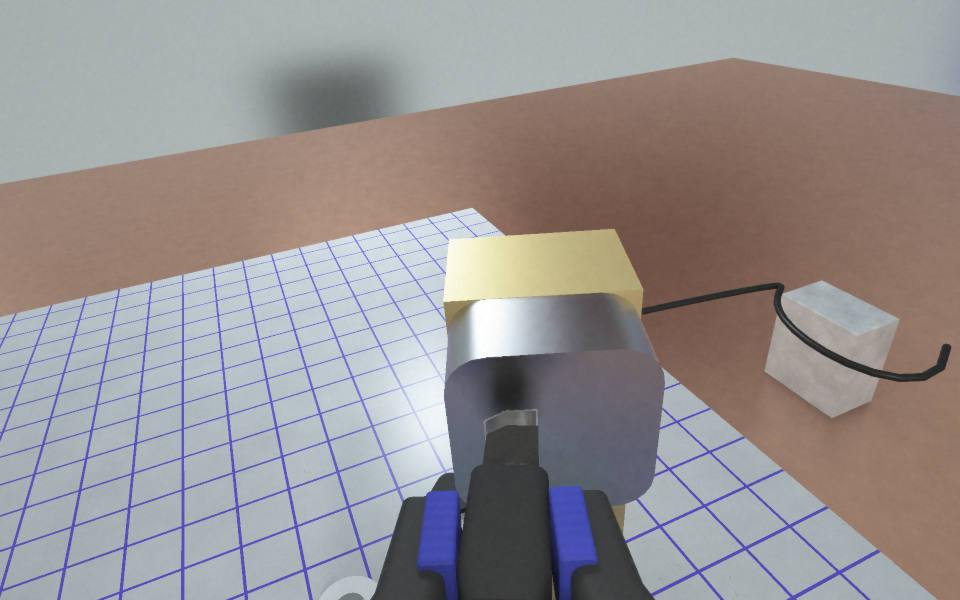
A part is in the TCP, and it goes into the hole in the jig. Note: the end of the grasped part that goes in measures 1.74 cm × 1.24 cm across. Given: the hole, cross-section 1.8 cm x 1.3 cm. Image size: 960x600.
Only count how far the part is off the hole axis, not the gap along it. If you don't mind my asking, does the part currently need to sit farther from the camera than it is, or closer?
farther

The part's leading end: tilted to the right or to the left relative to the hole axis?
right

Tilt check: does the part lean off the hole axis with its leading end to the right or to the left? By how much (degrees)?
4.4° right

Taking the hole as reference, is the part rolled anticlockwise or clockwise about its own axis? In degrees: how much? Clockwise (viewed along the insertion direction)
1.0° clockwise

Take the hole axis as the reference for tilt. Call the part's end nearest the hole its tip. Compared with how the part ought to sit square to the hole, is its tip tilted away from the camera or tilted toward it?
Away from the camera

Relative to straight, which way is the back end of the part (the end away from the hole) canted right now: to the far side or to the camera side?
Camera side

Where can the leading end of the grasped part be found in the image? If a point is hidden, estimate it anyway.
(513, 455)

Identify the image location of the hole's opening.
(511, 437)

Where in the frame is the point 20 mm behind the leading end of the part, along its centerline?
(509, 512)

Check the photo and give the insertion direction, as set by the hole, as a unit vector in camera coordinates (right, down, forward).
[0.00, -0.52, 0.86]

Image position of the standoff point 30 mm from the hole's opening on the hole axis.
(518, 536)

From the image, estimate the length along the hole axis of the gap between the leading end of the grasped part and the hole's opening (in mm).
10

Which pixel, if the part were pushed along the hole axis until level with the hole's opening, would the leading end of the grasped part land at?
(511, 426)

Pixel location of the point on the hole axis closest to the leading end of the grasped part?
(513, 467)
